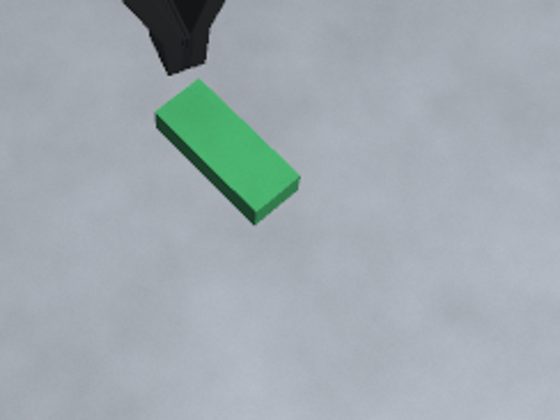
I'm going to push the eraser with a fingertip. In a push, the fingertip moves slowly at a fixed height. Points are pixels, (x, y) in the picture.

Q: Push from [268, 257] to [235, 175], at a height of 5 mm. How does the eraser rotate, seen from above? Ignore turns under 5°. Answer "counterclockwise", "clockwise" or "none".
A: none

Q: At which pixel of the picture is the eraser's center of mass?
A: [226, 151]

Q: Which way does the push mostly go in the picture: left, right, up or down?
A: up
